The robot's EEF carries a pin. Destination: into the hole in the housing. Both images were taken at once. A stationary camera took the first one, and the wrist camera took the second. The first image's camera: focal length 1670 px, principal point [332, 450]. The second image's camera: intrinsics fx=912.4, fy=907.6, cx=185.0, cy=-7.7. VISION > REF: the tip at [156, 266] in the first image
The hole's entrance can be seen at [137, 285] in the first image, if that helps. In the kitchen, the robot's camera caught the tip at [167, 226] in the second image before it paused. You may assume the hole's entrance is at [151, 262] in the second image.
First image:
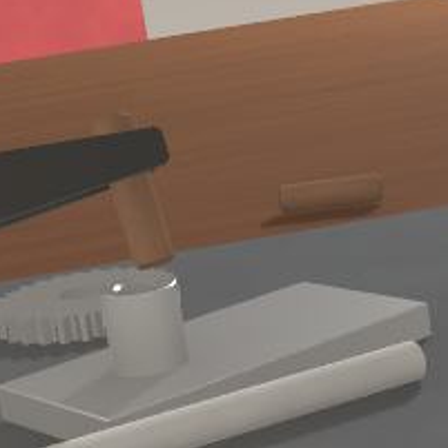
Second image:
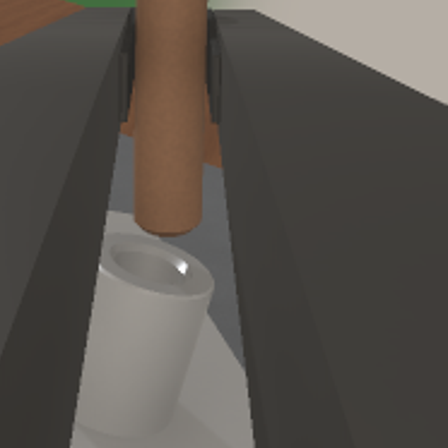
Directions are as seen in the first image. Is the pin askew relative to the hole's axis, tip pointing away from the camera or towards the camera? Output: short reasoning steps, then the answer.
If it were straight, the pin would be seen about 77° from end-on
It's seen about 91° from end-on
Its back end leans 91 - 77 = 14° away from the camera, so its tip points towards the camera
So: towards
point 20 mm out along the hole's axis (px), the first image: [123, 204]
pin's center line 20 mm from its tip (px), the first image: [131, 185]
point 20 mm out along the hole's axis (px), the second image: [193, 128]
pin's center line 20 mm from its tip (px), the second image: [169, 93]
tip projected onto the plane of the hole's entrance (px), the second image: [159, 250]
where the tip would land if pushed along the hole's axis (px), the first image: [159, 281]
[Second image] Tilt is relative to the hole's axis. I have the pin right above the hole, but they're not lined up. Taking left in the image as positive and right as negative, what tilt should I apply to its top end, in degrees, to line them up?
-15°
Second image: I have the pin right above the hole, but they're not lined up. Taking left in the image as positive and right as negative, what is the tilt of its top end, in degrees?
15°
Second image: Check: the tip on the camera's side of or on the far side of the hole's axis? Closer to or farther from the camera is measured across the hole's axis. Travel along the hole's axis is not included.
far side
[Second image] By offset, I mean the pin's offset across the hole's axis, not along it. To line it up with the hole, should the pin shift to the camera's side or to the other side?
the camera's side
